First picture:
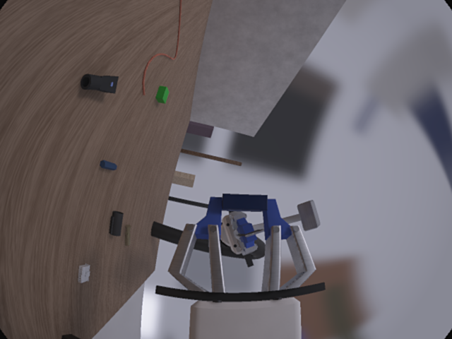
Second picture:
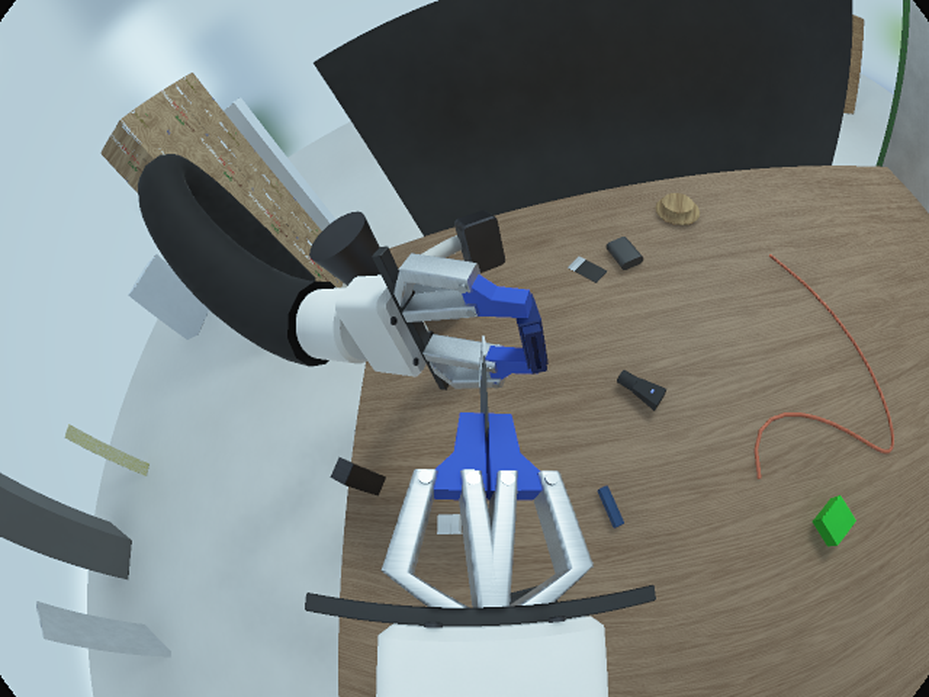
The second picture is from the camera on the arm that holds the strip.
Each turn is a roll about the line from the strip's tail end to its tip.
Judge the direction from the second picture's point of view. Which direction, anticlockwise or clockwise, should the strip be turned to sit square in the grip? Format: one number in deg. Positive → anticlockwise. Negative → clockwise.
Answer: -3

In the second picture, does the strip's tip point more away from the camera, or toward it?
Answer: away

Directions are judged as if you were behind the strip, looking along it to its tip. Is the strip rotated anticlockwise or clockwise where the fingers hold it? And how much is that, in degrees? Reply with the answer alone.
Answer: anticlockwise, 3°

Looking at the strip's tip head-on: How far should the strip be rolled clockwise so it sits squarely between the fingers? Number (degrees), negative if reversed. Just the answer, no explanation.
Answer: -3
